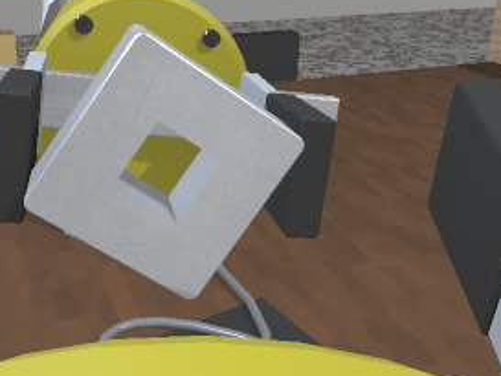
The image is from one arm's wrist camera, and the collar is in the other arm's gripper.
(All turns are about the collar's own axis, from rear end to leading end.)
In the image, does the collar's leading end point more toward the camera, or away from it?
toward
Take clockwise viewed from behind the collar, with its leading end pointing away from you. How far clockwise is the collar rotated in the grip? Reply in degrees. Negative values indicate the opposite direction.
-28
